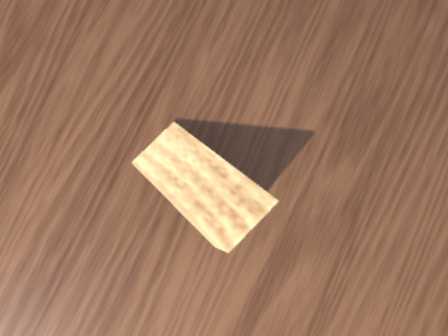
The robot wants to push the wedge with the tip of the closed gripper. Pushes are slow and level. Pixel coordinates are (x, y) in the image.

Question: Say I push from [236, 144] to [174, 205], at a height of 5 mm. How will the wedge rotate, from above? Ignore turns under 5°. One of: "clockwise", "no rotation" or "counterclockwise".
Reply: counterclockwise
